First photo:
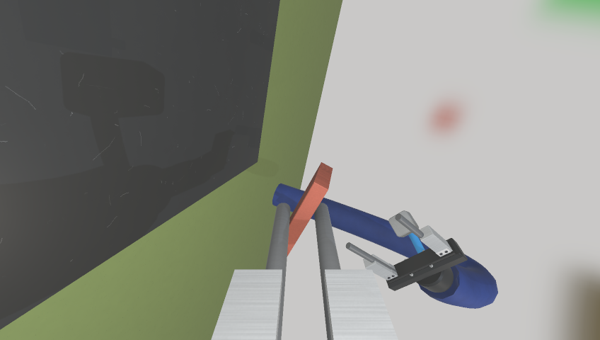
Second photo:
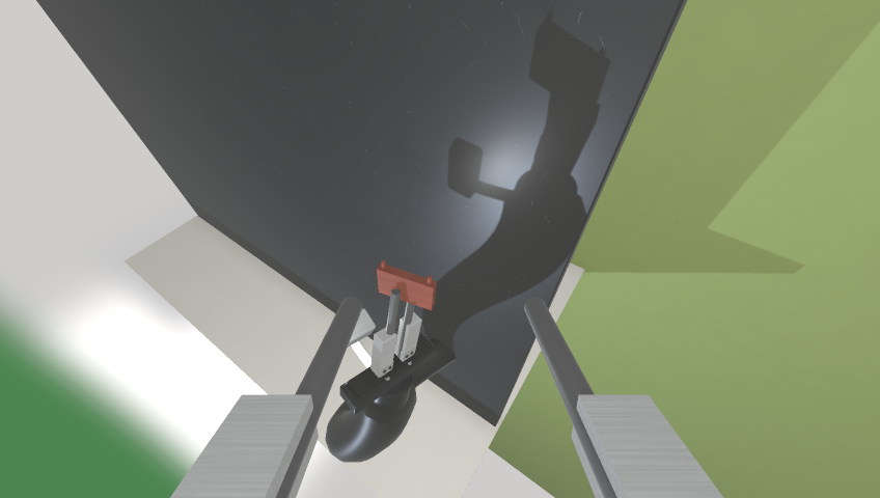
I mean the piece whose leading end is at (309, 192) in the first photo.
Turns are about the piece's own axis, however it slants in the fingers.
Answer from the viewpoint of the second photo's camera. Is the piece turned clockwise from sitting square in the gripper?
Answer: no
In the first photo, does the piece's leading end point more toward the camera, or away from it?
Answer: away
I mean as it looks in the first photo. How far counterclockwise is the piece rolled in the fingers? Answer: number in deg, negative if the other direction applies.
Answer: -27
